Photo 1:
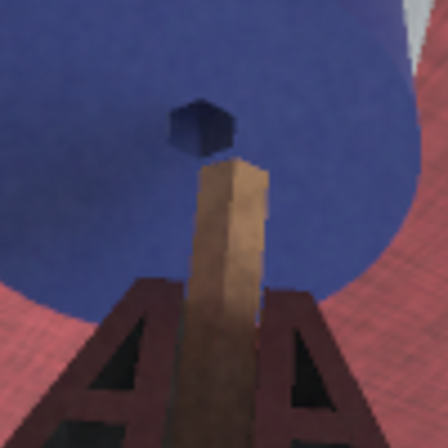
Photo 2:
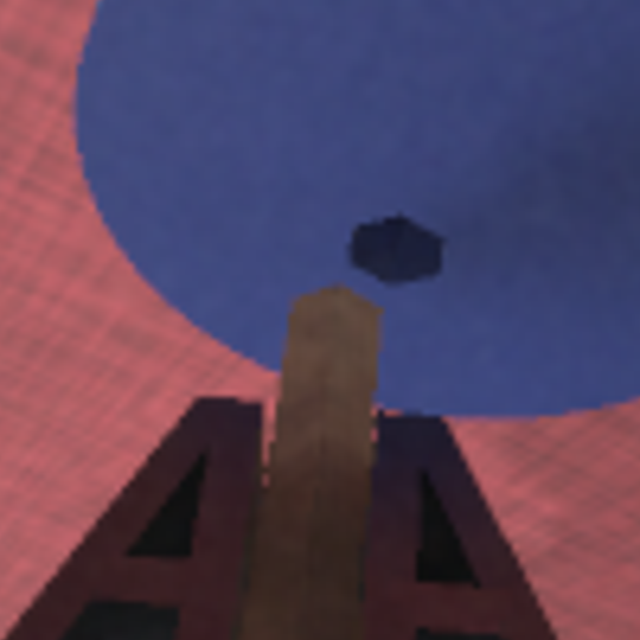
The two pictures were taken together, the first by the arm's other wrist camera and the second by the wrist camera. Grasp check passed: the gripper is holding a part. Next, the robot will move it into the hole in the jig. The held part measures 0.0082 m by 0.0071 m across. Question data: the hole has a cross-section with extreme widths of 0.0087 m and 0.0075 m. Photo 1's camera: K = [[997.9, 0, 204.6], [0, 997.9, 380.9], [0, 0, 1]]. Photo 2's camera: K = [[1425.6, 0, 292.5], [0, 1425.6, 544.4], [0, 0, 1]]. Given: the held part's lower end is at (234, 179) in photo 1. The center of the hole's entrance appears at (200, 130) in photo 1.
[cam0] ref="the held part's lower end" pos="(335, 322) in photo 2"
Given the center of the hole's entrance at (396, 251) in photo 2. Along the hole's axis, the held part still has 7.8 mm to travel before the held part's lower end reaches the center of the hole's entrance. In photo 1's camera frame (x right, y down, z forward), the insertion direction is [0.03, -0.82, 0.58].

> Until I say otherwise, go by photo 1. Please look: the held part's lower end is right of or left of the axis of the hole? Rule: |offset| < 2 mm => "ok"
Right
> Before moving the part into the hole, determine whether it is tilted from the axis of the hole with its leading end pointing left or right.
Right
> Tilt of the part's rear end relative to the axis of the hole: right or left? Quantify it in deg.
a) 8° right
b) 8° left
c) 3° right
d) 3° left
d
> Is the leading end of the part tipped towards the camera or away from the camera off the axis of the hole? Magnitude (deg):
Towards, 11°
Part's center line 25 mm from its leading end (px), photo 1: (214, 395)
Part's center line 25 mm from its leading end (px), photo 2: (307, 564)
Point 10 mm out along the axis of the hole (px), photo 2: (381, 349)
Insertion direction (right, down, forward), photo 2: [0.15, -0.86, 0.49]
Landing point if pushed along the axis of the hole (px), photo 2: (348, 247)
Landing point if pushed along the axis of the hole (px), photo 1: (235, 130)
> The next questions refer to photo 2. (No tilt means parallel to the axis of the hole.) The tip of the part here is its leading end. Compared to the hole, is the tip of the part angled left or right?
Left.
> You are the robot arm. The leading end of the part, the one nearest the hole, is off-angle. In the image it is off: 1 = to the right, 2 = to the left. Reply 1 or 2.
2
